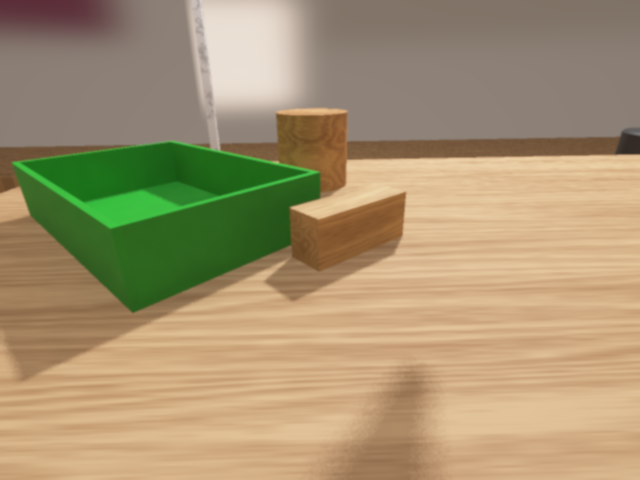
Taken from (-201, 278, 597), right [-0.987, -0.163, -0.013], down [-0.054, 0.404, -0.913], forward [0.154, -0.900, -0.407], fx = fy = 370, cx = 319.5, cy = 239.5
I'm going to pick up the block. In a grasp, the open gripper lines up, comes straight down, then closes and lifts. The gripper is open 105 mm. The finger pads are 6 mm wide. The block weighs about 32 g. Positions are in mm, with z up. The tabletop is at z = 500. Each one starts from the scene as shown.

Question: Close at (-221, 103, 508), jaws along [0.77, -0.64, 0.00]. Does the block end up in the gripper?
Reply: No

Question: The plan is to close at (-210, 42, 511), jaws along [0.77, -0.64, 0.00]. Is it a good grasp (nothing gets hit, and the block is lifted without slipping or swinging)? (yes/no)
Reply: yes

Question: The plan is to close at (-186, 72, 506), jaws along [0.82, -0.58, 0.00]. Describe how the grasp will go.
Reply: A finger hits the tray on the way in.

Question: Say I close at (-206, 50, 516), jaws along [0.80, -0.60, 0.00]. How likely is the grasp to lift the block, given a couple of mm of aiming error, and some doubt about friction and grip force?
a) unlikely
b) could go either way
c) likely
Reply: c

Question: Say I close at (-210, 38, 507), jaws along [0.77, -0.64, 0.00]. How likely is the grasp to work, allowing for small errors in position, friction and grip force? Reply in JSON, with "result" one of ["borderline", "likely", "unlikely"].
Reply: {"result": "borderline"}
